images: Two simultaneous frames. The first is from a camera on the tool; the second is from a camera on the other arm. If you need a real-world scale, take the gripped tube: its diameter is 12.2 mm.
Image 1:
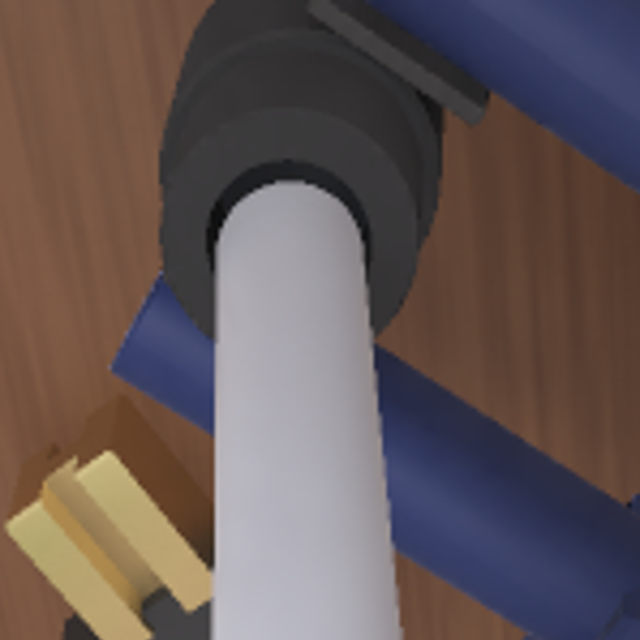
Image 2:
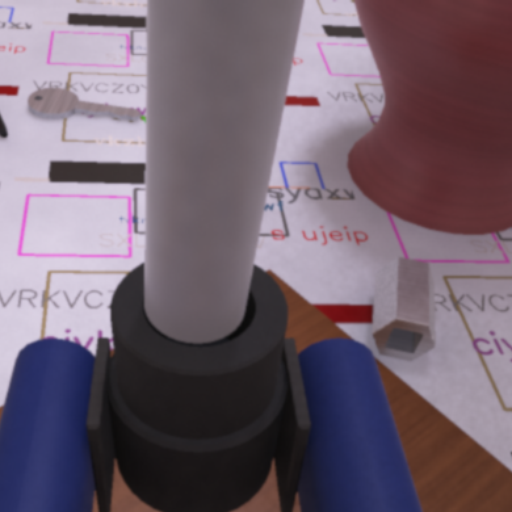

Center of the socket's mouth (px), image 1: (288, 245)
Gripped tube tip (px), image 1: (289, 256)
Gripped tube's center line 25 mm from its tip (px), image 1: (296, 397)
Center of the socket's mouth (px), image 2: (199, 304)
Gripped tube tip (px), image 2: (194, 303)
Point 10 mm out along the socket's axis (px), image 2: (201, 239)
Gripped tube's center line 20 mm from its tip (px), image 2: (208, 166)
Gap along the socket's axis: 0.6 mm
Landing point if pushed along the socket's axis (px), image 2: (194, 307)
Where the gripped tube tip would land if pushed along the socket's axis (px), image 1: (290, 253)

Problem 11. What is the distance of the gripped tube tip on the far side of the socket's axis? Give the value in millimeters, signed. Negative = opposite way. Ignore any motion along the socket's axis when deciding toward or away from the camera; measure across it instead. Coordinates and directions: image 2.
-0.5

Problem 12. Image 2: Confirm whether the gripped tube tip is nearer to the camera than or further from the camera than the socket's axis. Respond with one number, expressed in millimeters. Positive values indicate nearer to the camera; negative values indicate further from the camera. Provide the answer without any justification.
0.5

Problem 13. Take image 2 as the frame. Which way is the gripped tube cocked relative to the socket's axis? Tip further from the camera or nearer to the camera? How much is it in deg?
4 degrees further

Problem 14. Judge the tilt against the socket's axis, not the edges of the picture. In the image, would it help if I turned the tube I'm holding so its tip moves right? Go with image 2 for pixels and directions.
Yes

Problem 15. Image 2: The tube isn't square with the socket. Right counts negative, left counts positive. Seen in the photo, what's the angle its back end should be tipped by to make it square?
3°
